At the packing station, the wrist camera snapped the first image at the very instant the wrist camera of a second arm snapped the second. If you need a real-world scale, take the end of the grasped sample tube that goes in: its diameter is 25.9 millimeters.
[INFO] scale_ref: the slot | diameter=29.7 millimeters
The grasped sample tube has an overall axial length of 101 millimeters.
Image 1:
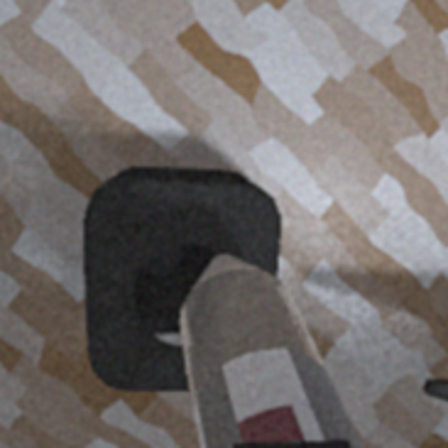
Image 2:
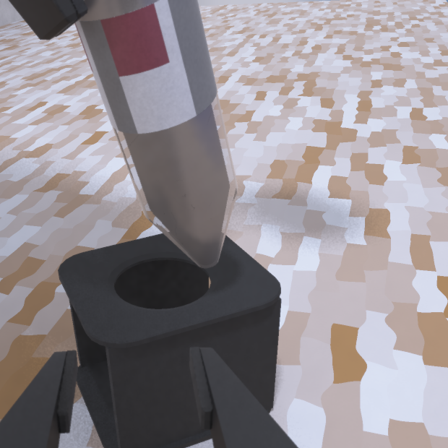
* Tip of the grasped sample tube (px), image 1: [223, 265]
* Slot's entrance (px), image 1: [187, 297]
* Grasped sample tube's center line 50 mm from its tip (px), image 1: [265, 404]
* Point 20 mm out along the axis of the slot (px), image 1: [189, 324]
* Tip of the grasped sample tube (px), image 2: [207, 260]
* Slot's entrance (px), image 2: [161, 278]
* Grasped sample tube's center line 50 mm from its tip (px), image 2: [162, 104]
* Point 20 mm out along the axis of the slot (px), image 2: [158, 219]
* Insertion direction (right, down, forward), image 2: [0.07, 0.85, 0.52]
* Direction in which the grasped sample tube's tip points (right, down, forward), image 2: [0.30, 0.72, 0.63]
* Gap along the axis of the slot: 7.9 mm
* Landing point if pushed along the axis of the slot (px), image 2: [207, 283]
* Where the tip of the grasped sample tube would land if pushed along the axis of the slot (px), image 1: [220, 258]
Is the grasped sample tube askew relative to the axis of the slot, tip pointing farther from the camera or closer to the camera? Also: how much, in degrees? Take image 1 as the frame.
Closer, 16°
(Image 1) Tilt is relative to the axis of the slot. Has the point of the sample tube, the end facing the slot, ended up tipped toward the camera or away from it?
Toward the camera
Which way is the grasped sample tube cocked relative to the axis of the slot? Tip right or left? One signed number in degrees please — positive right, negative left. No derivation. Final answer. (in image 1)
-1
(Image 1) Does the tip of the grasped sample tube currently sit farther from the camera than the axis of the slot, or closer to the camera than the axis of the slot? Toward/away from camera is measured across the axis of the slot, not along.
Closer
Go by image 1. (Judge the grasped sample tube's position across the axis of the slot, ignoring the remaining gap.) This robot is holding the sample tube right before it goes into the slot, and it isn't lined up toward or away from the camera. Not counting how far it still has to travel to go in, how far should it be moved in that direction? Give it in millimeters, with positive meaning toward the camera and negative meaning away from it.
-9.1 mm
